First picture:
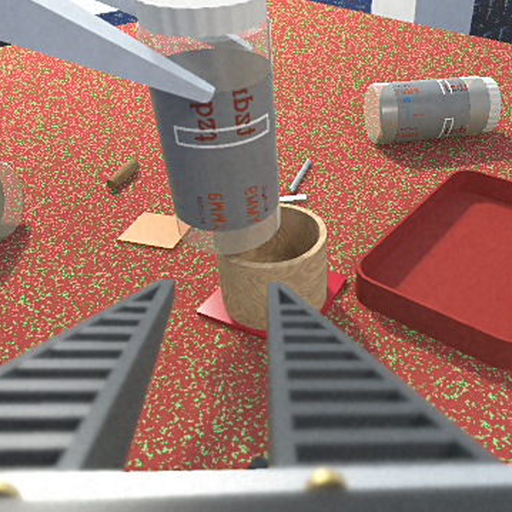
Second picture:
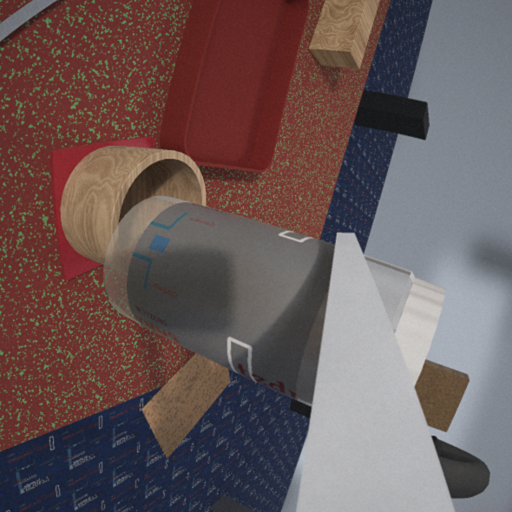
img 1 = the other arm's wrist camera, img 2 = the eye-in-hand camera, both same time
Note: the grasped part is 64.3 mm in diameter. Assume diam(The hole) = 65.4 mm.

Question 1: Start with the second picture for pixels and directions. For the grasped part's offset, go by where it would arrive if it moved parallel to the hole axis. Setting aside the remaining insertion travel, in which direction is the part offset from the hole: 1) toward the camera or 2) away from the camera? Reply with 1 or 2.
1
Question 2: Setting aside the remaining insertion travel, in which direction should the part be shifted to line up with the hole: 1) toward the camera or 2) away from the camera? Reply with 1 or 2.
2
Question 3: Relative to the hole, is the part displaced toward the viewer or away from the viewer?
Toward the viewer
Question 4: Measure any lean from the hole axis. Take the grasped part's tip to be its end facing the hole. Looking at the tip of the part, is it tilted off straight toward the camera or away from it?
Toward
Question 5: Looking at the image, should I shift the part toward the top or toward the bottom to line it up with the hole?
Shift it toward the top of the image.
